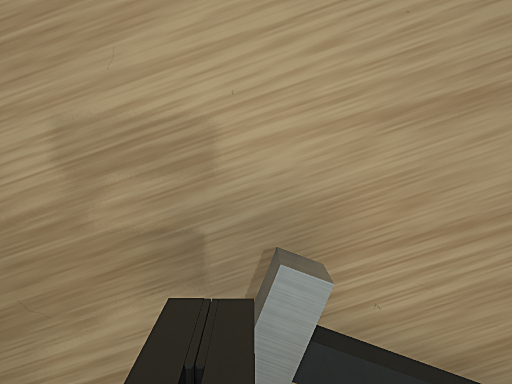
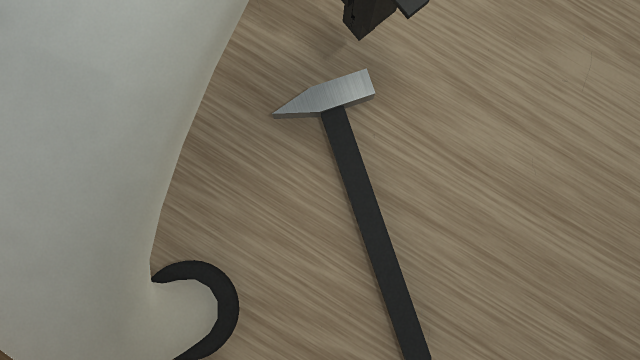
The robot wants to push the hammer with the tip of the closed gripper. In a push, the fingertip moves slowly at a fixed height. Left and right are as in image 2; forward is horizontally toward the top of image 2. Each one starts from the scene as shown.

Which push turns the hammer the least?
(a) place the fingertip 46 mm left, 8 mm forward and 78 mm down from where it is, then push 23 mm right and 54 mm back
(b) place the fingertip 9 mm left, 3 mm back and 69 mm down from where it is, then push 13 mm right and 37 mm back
(a)

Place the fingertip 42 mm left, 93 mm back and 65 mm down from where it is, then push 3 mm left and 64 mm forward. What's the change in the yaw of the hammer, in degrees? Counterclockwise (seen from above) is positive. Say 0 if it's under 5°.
-40

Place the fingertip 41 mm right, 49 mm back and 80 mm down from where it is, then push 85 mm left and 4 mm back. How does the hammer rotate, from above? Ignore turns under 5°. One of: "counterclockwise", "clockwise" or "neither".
counterclockwise

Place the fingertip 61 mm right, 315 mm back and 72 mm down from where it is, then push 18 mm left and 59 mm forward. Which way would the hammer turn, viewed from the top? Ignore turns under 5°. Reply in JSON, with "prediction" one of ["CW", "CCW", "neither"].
{"prediction": "neither"}

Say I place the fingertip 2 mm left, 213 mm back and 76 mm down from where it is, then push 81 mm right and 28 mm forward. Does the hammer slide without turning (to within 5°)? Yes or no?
No

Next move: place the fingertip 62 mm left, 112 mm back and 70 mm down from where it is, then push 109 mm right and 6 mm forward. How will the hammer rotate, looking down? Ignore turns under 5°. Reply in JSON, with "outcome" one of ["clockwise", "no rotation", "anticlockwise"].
{"outcome": "anticlockwise"}

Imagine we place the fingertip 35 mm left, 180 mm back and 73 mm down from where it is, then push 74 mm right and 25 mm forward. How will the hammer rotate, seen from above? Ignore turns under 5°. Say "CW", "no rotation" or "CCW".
CCW
